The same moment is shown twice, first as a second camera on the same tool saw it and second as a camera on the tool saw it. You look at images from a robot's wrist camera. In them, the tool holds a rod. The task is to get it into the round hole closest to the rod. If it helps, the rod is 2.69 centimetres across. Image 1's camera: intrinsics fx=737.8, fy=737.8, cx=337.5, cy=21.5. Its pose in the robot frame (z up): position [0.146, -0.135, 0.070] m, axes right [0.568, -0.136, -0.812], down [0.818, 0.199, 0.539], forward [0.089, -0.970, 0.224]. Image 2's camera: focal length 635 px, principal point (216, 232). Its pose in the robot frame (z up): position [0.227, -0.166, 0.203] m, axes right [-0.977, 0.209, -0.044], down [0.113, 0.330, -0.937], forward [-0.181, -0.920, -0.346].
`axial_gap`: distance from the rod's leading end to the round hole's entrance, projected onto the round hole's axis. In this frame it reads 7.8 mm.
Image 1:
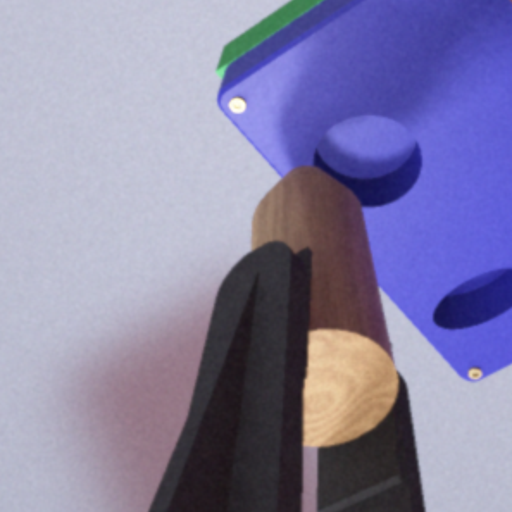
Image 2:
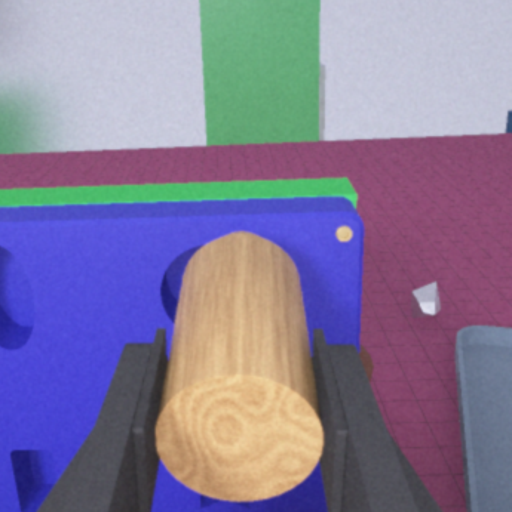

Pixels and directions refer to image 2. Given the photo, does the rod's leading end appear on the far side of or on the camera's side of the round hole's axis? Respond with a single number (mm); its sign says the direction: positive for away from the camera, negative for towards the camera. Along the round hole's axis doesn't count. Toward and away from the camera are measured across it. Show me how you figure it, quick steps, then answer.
Image 2: leading end at (241, 254), round hole at (214, 293)
Image 1: leading end at (305, 187), round hole at (367, 163)
Let g be the gap along the axis, d the offset away from image 2's camera, and s the offset to the right in image 2
s ≈ 6.8 mm
In image 2 it looks -10.5 mm out along the axis: 0.44 g + 0.9 d - 0.04 s = -10.5
In image 1 it looks 5.0 mm out along the axis: 0.56 g - 0.37 d - 0.74 s = 5.0
Solving: g = 7.9 mm, d = -15.2 mm
Final answer: -15.2
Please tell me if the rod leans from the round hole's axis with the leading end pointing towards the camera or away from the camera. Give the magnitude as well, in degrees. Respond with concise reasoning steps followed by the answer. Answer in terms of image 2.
Leading end at (241, 254)
50 mm back along its center line: (239, 382)
If it were straight, that would be at (242, 360)
The difference has a component of 22.9 px away from the camera
At about 4.78 px/mm, that's 22.9 / 4.78 = 4.8 mm
Its tail end leans asin(4.8 / 50) = 6° that way, so its leading end points towards the camera
Final answer: 6° towards
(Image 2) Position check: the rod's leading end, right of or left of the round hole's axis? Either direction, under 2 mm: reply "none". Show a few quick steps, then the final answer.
Leading end at (241, 254), round hole at (214, 293)
Gap along the axis ≈ 7.8 mm
Pushed straight in, it lands at (241, 242)
Its miss has a component of 25.3 px right
Scale that way ≈ 3.74 px/mm
Offset = 25.3 / 3.74 = 6.8 mm
Final answer: right
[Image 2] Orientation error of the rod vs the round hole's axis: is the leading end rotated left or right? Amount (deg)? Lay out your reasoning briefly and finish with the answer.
Leading end at (241, 254)
50 mm back along its center line: (239, 382)
If it were straight, that would be at (242, 360)
The difference has a component of 1.8 px left
At about 5.57 px/mm, that's 1.8 / 5.57 = 0.3 mm
Its tail end leans asin(0.3 / 50) = 0° that way
Final answer: 0°
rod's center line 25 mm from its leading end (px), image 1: (310, 248)
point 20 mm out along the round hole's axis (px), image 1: (371, 209)
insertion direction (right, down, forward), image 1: [-0.01, -0.39, 0.92]
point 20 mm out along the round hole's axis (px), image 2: (210, 330)
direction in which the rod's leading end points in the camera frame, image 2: [0.04, -0.44, 0.90]
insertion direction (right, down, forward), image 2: [0.03, -0.35, 0.94]
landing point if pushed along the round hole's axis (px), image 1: (306, 170)
